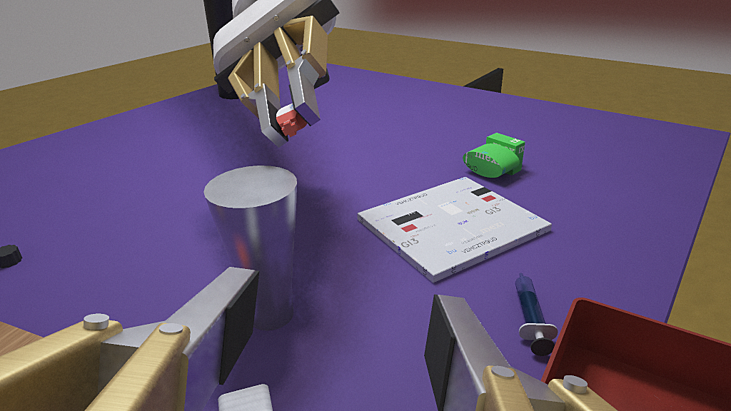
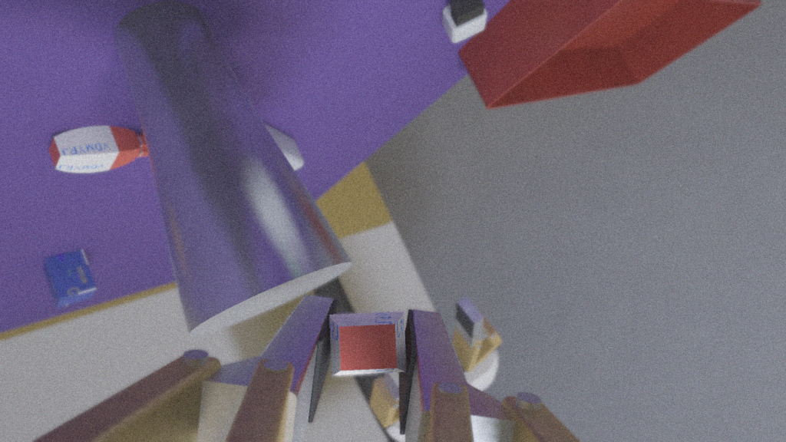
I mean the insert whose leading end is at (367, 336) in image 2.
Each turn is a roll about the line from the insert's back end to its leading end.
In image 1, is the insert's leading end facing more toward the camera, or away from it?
toward
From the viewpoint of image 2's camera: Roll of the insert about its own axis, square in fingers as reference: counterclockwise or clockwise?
counterclockwise
